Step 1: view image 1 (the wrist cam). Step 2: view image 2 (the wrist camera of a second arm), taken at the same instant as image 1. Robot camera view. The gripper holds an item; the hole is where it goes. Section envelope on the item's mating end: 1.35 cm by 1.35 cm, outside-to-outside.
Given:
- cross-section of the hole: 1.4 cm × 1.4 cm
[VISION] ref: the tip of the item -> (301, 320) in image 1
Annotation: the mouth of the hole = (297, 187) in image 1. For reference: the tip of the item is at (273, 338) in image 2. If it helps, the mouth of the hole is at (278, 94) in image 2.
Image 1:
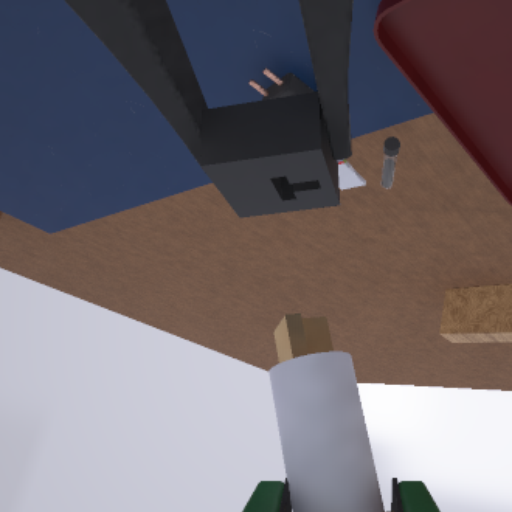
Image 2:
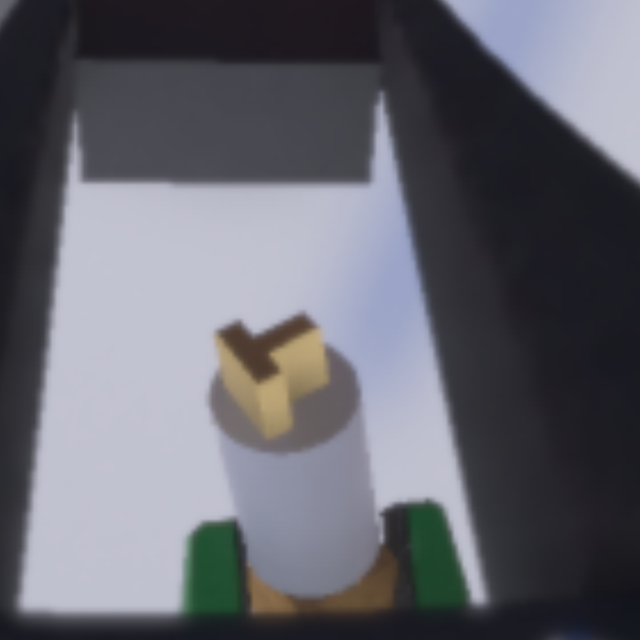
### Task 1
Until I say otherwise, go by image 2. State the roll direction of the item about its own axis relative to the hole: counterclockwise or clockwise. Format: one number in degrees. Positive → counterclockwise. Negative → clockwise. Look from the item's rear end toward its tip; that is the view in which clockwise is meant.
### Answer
-30
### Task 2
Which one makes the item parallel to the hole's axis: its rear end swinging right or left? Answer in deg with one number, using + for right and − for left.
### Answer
-9
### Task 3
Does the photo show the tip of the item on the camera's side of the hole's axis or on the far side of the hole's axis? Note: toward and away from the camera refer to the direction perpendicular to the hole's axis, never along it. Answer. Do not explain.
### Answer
Camera's side
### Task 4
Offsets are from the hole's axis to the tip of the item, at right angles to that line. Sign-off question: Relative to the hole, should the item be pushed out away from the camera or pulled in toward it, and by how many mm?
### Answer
Out away from the camera, 3.1 mm
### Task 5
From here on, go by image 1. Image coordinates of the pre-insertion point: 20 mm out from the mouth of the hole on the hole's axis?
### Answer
(299, 246)
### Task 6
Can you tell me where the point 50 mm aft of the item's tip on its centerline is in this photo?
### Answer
(336, 502)
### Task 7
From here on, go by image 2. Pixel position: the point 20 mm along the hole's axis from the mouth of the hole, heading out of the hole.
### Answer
(274, 204)
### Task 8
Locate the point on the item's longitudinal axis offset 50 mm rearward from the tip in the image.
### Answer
(309, 526)
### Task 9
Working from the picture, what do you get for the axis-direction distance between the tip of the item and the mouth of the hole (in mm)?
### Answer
44.5 mm
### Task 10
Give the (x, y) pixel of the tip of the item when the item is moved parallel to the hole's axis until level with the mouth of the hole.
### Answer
(283, 109)
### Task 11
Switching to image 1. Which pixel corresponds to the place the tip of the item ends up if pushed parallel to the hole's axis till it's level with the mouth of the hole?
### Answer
(297, 181)
